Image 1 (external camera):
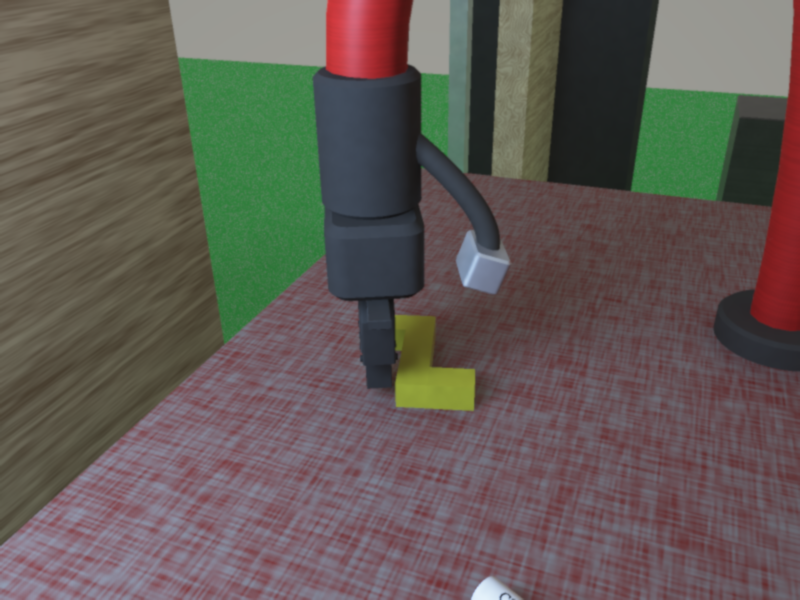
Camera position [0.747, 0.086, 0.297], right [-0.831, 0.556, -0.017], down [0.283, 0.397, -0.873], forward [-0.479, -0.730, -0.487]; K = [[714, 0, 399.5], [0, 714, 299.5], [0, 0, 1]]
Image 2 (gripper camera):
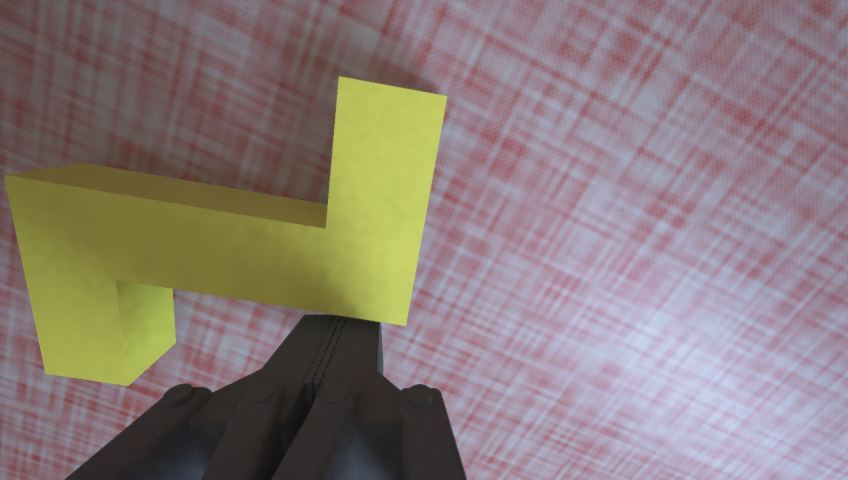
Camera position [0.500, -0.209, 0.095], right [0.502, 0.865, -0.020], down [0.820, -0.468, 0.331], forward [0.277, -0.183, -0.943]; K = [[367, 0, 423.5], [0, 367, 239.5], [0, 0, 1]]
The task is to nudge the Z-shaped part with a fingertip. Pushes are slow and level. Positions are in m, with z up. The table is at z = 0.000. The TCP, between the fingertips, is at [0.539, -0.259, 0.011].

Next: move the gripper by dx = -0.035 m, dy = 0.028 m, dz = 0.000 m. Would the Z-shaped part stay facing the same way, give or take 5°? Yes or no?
No
